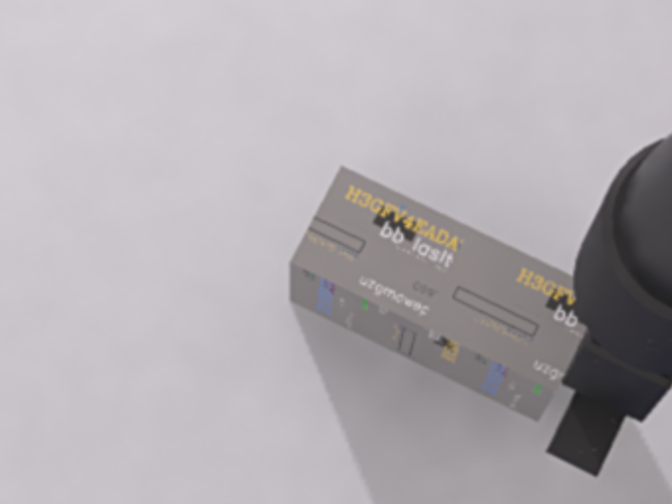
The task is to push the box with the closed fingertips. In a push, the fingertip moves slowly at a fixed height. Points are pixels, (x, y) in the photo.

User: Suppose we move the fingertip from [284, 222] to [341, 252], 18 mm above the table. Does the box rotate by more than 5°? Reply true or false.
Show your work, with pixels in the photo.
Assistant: In the photo, it goes mostly right.
The center of mass is at [441, 296]. Projected to the push's height, it's at [439, 303].
The push's line passes through the center of mass.
Pushing right, through the center of mass, slides it with almost no turn.
Answer: false
